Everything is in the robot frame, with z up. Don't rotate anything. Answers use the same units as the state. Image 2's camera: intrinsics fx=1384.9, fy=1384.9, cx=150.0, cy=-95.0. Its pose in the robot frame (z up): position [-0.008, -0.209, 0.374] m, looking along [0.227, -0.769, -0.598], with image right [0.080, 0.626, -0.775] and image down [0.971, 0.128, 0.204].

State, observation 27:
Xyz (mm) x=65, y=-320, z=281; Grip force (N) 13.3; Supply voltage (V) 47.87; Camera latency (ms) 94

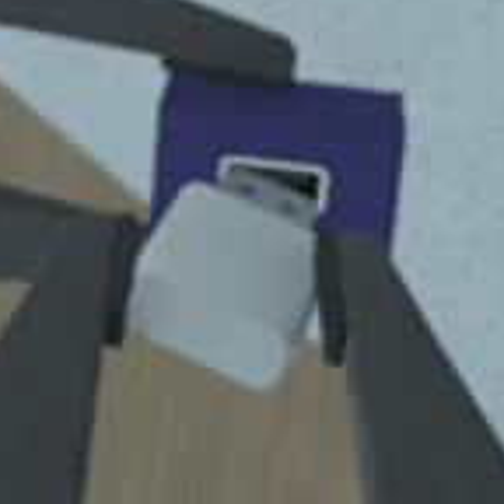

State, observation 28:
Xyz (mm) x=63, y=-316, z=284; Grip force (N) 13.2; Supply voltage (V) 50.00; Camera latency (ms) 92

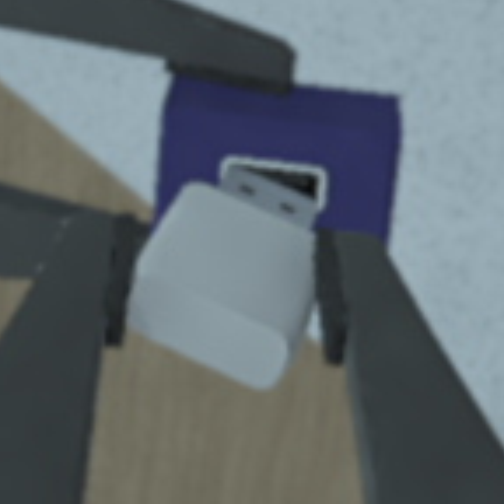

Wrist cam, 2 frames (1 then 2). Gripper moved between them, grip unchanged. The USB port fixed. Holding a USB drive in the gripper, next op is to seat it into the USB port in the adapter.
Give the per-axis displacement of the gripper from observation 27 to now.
x=-2, y=4, z=3
